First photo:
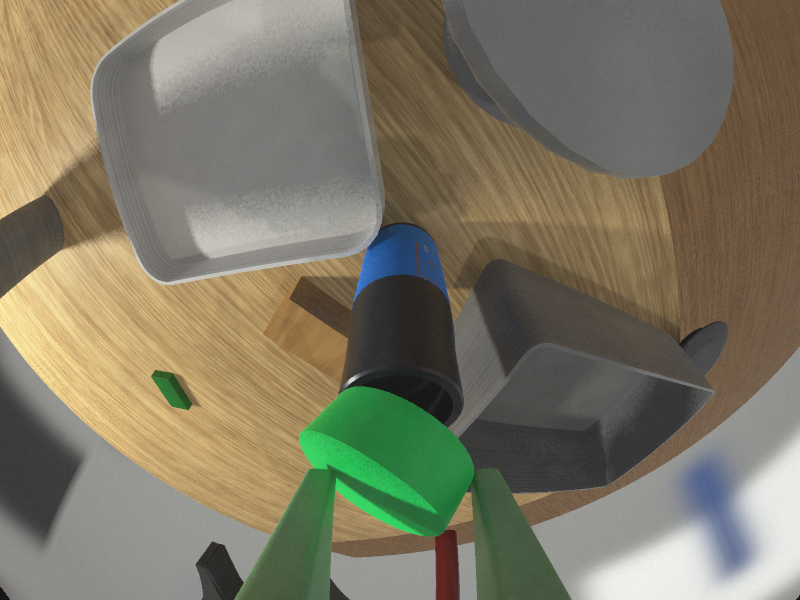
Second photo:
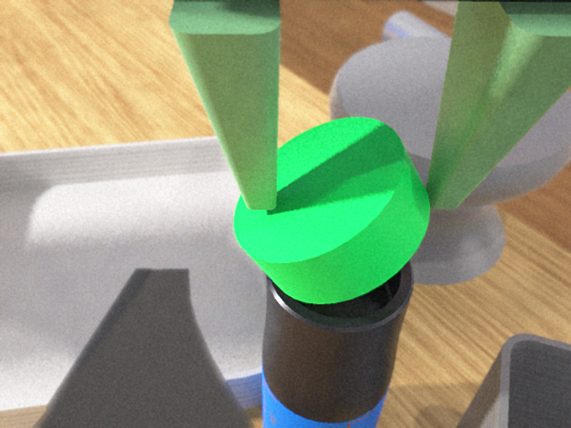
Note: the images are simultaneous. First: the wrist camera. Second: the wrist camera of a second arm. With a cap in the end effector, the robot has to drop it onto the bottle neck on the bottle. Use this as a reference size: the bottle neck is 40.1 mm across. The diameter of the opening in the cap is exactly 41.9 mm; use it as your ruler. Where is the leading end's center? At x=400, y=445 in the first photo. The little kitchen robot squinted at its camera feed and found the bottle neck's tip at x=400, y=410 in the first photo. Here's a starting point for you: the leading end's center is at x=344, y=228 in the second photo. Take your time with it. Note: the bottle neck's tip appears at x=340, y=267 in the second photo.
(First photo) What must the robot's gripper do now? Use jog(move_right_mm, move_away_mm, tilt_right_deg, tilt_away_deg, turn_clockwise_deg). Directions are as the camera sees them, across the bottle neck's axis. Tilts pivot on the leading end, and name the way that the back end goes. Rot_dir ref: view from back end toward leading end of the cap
jog(0.0, 1.5, 31, 1, 0)

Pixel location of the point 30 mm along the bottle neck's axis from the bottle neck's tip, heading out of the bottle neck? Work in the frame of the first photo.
x=400, y=499

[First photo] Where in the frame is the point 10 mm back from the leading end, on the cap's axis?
x=381, y=471

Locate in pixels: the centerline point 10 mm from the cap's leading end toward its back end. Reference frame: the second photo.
x=326, y=203

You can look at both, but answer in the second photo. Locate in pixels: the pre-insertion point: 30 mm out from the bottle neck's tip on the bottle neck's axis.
x=351, y=184

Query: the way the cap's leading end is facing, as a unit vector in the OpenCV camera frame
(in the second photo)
[0.49, 0.62, 0.61]

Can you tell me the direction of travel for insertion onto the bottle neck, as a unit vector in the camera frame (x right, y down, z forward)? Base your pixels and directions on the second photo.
[-0.02, 0.71, 0.70]

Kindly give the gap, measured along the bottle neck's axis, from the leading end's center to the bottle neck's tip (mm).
14

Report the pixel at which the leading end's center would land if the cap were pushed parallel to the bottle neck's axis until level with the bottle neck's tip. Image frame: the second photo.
x=339, y=263

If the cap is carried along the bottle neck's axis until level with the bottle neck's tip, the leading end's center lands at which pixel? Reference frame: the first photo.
x=400, y=407

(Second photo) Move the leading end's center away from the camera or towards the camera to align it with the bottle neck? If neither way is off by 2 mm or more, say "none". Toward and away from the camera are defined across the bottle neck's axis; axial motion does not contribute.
none

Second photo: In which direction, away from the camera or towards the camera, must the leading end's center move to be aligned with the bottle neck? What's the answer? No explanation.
Towards
